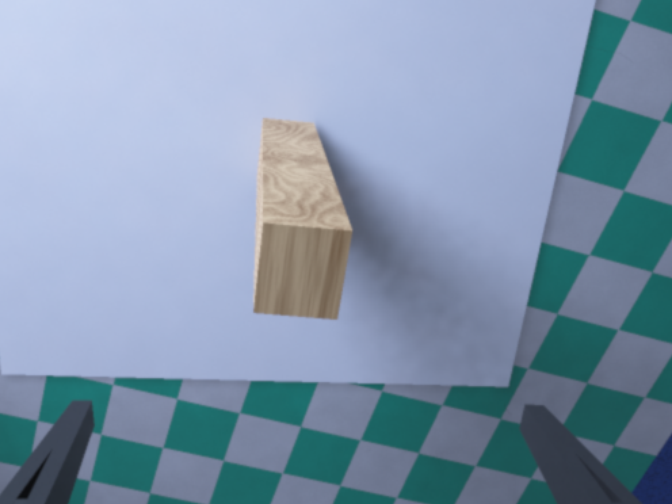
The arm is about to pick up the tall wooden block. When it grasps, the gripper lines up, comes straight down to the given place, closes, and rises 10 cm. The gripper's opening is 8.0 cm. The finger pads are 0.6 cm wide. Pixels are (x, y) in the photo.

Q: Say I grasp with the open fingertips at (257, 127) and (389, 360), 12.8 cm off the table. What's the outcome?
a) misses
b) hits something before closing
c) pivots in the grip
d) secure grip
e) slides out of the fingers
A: a
